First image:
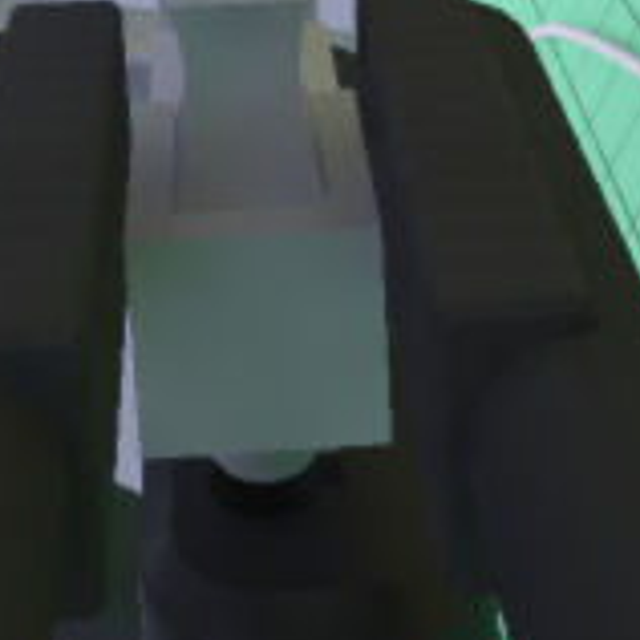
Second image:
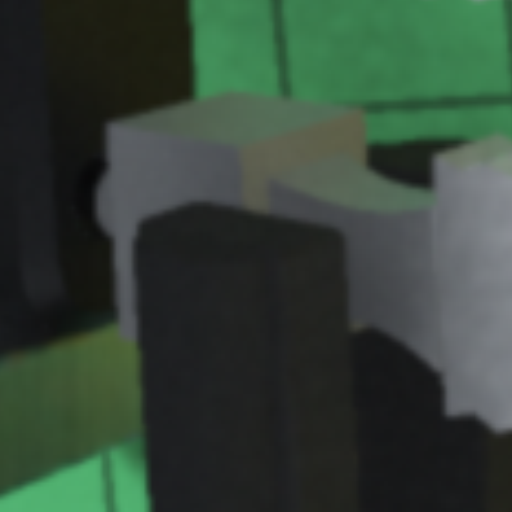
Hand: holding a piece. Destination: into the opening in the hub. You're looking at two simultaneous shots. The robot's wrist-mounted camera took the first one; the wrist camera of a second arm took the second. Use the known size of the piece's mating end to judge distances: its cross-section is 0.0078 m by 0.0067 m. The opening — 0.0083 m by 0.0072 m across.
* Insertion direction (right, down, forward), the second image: [-0.68, -0.01, 0.73]

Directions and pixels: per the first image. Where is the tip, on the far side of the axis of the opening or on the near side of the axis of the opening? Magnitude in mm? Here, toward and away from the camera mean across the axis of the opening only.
0.0 mm

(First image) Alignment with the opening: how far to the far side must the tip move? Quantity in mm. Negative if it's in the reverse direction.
0.0
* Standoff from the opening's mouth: 1.9 mm
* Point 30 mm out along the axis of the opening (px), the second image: [408, 258]
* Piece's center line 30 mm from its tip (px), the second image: [431, 263]
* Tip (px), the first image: [265, 446]
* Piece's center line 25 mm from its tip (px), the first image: [242, 74]
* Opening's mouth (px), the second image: [107, 195]
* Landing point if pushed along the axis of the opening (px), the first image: [267, 474]
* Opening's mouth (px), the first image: [267, 474]
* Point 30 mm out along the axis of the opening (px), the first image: [239, 26]
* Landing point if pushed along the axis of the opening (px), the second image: [107, 195]
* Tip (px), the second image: [124, 198]
